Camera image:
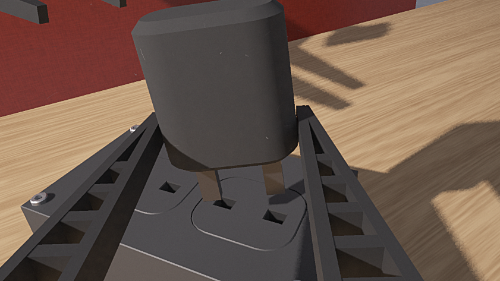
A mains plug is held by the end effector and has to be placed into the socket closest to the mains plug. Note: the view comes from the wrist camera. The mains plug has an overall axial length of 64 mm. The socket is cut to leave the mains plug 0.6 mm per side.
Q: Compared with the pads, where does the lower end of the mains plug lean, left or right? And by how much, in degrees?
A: Right, 5 degrees
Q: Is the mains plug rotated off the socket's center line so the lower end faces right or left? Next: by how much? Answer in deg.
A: Right, 5 degrees
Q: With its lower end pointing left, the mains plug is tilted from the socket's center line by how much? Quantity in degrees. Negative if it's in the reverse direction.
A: -5
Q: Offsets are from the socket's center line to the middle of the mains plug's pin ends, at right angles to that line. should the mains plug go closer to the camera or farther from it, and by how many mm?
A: farther from the camera, 11.1 mm
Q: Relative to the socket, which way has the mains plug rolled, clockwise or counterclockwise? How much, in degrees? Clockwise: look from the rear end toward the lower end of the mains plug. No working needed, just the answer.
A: Counterclockwise, 23 degrees
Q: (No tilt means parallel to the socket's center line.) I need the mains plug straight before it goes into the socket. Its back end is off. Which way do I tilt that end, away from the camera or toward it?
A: Toward the camera.
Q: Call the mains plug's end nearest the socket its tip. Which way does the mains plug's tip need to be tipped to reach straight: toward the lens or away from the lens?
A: Away from the lens, by 3°.
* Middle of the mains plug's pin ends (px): (244, 194)
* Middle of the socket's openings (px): (249, 209)
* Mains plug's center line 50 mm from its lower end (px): (216, 57)
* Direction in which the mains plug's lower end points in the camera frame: [0.14, 0.89, 0.43]
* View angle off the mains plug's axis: 52 degrees
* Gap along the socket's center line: 1.71 cm
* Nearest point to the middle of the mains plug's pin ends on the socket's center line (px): (246, 174)
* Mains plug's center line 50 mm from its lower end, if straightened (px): (230, 58)
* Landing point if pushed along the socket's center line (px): (248, 230)
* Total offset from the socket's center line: 1.12 cm
